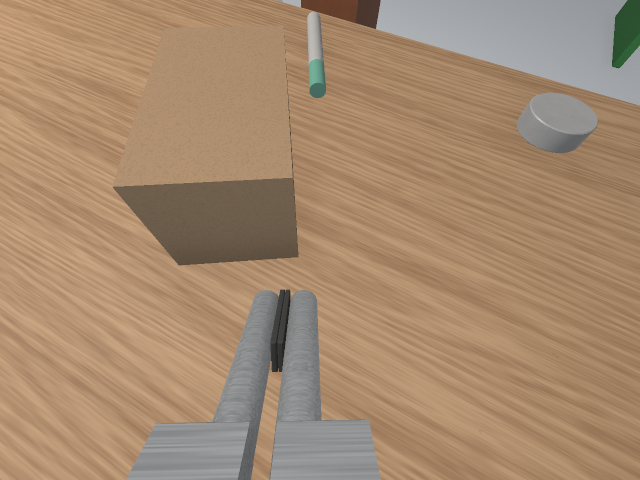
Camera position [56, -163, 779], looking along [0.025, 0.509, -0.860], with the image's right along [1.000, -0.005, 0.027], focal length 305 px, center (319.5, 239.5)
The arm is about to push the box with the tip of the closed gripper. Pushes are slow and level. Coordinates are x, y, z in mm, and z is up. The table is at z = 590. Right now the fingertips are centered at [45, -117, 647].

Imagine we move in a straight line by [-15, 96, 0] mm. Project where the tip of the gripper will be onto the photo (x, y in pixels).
[269, 148]

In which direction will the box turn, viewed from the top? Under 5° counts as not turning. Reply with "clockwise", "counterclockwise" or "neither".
counterclockwise
